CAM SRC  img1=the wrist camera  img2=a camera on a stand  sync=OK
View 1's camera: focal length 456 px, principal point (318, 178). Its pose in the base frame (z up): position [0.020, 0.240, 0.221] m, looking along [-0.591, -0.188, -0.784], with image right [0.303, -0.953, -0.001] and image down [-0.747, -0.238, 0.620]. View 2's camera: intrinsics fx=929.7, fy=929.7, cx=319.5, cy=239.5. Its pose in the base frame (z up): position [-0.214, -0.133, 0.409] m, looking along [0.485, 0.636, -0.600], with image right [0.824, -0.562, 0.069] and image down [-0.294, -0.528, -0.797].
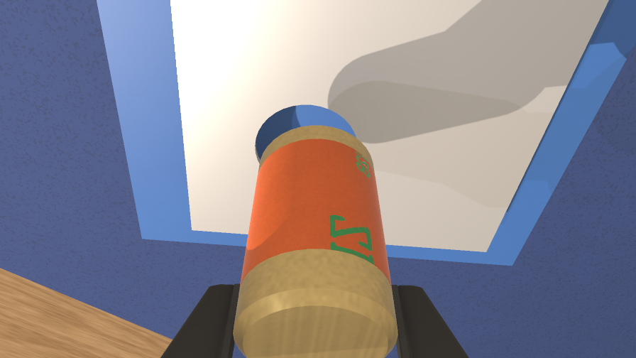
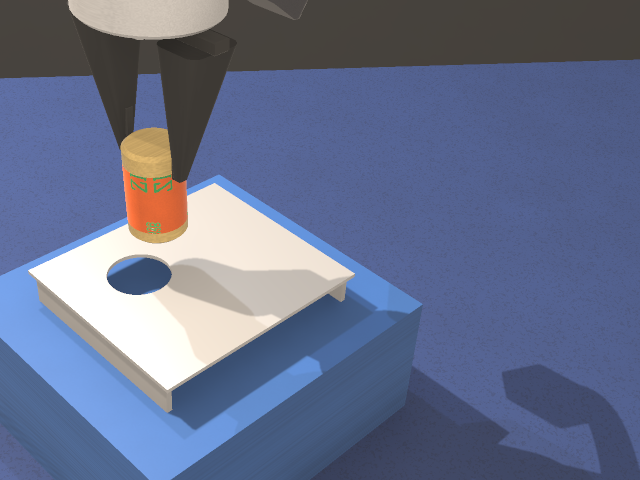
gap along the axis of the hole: 25.4 mm
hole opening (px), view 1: (306, 150)
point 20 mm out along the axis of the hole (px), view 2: (137, 243)
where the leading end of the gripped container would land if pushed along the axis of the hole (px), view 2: (160, 266)
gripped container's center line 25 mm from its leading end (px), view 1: (316, 238)
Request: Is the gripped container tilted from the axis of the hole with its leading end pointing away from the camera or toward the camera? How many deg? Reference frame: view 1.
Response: toward, 2 degrees
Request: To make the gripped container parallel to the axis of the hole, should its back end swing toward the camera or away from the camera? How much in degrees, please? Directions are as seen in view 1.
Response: toward, 2 degrees
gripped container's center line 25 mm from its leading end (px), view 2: (155, 187)
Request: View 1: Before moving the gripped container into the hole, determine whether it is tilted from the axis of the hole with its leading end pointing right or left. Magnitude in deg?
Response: 0 degrees
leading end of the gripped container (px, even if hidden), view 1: (316, 168)
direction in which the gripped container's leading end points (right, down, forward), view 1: [0.00, -0.64, 0.76]
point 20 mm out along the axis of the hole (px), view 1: (305, 189)
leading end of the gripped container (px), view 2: (158, 227)
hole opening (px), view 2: (139, 274)
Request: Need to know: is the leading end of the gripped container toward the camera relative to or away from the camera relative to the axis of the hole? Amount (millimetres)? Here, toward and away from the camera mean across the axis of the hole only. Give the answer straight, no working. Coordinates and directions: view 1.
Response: toward, 11.8 mm
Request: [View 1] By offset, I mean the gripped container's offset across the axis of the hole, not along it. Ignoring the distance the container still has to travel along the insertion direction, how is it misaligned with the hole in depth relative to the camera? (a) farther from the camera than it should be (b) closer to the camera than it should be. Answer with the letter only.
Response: b
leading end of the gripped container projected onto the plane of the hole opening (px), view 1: (316, 119)
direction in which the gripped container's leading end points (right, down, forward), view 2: [-0.05, 0.78, 0.62]
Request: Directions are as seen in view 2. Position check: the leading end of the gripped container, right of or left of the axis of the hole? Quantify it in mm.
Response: right, 10.9 mm
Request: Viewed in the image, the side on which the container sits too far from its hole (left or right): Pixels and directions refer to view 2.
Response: Right
